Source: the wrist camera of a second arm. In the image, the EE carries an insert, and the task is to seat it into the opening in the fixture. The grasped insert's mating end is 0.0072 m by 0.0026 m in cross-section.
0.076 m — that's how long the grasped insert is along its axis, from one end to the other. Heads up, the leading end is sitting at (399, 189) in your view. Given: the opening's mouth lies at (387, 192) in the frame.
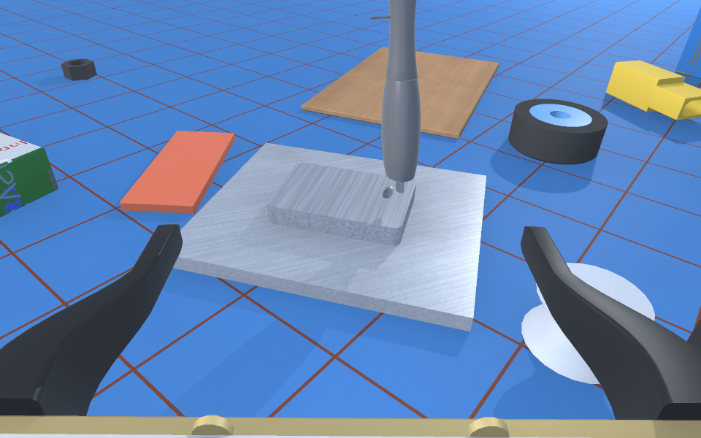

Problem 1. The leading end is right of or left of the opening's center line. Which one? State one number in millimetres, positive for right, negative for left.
4
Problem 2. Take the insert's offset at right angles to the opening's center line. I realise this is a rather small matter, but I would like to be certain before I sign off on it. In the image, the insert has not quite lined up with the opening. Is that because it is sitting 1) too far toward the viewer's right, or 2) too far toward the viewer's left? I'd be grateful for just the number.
1
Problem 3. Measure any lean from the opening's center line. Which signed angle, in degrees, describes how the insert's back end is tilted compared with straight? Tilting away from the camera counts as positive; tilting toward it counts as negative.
+10.7°
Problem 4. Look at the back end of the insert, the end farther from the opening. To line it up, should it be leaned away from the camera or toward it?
Toward it
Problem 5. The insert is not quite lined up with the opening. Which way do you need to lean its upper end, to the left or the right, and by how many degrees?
To the right, 4.2°
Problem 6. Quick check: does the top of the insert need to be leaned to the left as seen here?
No.
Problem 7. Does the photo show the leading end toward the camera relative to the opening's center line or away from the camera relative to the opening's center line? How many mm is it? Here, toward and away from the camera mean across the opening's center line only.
Toward, 9 mm
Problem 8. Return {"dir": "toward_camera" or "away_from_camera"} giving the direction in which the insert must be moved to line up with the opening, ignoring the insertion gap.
{"dir": "away_from_camera"}
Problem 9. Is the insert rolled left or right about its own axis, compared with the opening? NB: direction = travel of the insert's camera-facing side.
Right
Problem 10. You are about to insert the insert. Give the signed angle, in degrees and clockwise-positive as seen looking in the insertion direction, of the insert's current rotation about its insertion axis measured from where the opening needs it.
-19.5°
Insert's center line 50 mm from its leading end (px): (402, 32)
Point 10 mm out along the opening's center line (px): (389, 167)
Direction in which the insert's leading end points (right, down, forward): [0.02, 0.92, 0.39]
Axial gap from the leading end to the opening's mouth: 7 mm
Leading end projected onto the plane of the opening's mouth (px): (398, 206)
